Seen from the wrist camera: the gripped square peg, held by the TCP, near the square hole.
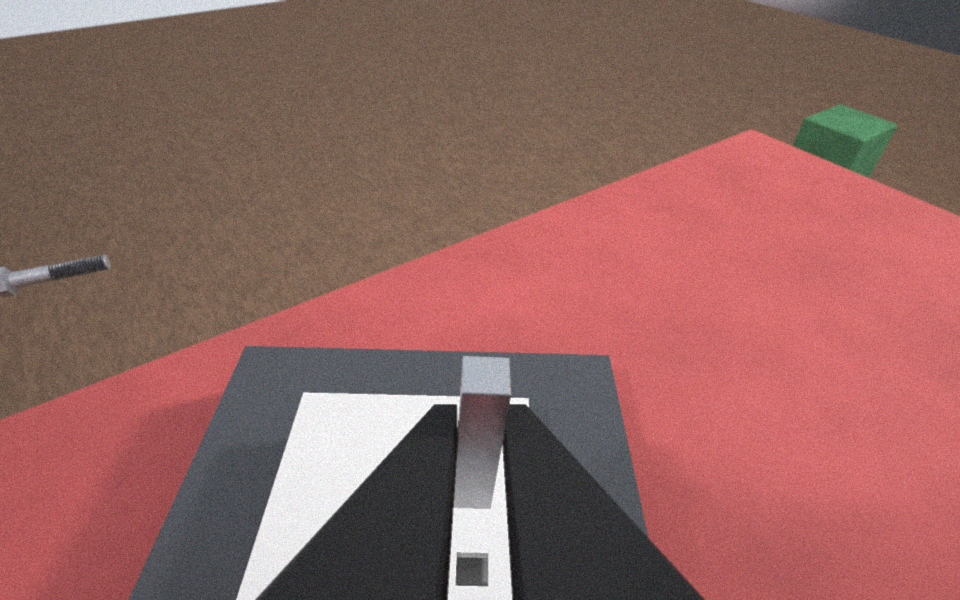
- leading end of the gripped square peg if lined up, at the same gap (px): [473, 500]
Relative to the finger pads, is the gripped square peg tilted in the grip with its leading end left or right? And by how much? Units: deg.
4° left
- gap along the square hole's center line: 0.034 m
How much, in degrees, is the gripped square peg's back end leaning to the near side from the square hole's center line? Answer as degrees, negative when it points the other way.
2
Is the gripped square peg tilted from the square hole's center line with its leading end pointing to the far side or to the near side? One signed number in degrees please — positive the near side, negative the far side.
-2
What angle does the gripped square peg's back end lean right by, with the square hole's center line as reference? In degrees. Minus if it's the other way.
3
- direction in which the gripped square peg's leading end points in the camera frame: [-0.07, 0.72, 0.69]
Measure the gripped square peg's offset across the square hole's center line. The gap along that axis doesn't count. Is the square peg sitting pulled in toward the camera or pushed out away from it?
Pushed out away from the camera, 2 mm.
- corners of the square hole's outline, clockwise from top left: [456, 552], [488, 552], [488, 586], [454, 585]
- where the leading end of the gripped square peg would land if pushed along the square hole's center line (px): [470, 560]
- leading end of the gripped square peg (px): [472, 491]
